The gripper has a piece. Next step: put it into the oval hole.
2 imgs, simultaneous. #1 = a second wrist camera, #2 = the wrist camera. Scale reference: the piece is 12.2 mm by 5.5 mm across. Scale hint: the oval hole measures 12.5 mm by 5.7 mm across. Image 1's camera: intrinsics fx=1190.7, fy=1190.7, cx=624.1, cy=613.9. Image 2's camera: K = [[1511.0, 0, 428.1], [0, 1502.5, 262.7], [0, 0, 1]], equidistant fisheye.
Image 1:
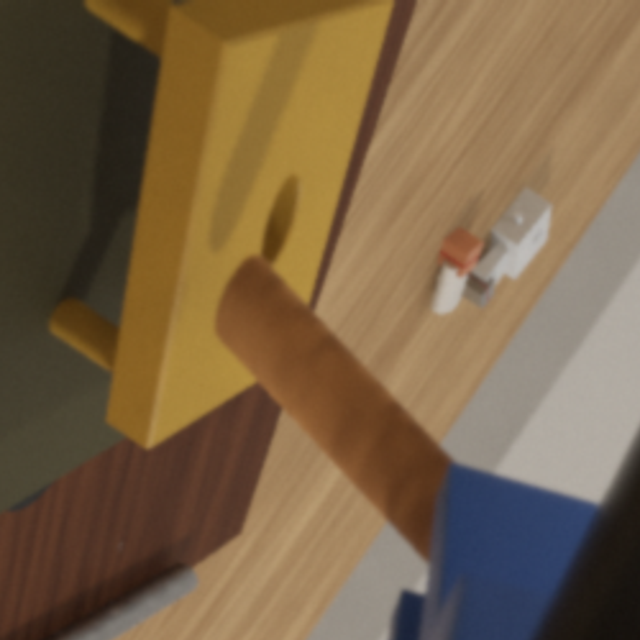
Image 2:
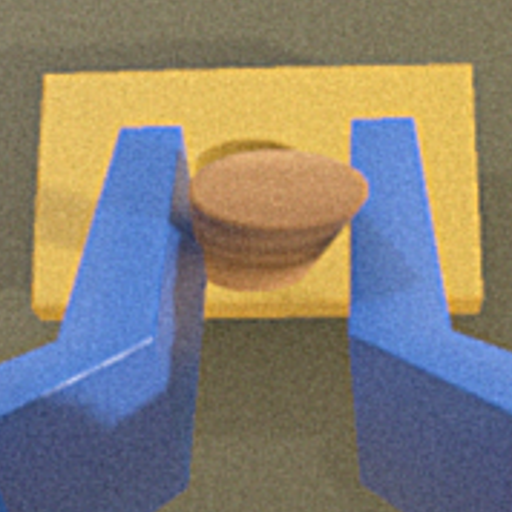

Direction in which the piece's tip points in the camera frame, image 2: [-0.14, 0.08, 0.99]
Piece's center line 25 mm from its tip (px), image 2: [260, 246]
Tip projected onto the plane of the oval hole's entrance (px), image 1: [198, 270]
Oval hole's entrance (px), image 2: [247, 162]
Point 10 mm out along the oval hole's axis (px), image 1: [352, 269]

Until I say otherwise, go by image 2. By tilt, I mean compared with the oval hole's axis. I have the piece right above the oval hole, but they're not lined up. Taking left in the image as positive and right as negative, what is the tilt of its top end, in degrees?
-3°
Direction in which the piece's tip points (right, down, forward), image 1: [-0.68, -0.72, 0.12]
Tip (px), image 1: [237, 296]

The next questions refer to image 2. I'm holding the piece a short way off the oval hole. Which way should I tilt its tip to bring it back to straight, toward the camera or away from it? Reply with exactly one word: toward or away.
toward

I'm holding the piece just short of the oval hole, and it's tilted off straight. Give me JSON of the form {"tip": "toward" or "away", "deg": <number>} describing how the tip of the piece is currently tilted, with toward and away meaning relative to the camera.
{"tip": "away", "deg": 13}
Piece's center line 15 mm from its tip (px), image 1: [329, 394]
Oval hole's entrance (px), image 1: [281, 222]

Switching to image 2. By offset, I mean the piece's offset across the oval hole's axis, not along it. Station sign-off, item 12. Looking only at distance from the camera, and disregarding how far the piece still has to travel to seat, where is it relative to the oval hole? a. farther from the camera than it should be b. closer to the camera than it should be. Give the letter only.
b

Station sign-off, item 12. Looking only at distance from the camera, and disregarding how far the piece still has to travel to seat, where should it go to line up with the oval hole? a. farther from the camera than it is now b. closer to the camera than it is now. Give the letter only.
a
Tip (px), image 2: [253, 267]
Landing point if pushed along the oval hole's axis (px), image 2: [257, 280]
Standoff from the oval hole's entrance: 5.2 mm

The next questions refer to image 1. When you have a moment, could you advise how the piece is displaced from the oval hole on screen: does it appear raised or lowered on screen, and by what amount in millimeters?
Lowered, 9.6 mm

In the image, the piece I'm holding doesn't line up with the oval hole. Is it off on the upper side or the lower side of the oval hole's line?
lower

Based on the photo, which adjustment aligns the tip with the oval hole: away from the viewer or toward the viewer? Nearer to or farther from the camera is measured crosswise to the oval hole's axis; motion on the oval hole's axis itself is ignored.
Away
